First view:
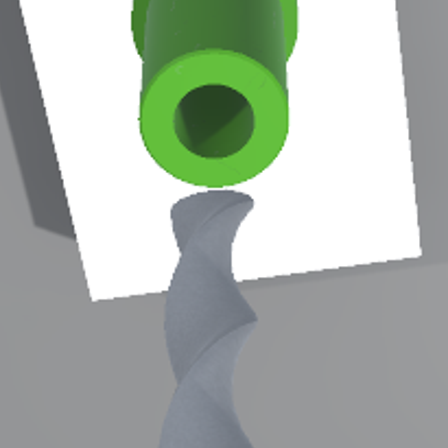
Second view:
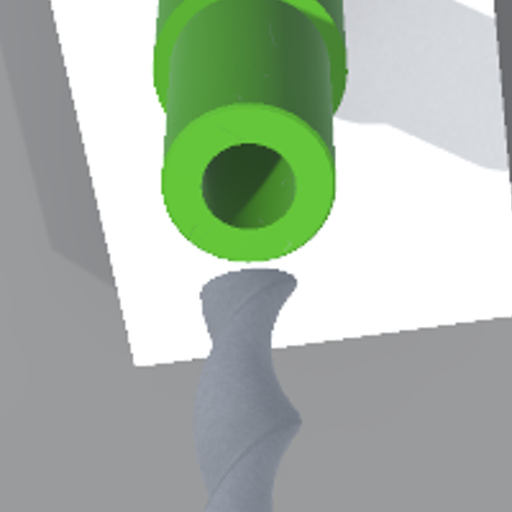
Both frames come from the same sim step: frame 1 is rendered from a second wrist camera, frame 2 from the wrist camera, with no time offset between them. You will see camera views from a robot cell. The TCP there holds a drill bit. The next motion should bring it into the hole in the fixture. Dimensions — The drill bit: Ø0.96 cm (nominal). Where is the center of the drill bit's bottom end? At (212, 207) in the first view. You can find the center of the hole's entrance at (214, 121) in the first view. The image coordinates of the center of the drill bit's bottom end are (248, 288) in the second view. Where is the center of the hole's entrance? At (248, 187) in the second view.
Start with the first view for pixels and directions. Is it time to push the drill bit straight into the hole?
Yes. It's lined up and straight, so push it straight in.
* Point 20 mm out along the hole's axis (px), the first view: (213, 204)
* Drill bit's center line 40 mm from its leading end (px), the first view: (210, 418)
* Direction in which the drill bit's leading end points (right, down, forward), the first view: [0.00, -0.63, 0.77]
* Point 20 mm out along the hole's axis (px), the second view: (247, 284)
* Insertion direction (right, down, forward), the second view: [0.00, -0.63, 0.77]
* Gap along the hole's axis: 21 mm
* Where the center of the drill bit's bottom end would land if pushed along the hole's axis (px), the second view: (249, 187)
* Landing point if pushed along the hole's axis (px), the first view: (213, 121)
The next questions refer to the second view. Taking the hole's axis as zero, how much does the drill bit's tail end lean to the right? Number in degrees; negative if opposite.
0
